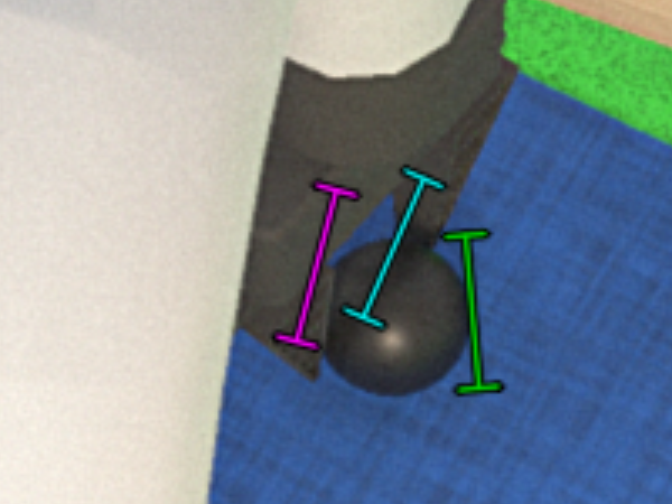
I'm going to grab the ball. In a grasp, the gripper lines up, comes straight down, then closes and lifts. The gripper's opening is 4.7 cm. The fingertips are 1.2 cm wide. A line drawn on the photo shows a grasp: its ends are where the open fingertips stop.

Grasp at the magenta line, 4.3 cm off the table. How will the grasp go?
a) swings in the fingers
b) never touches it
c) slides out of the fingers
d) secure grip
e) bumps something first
b
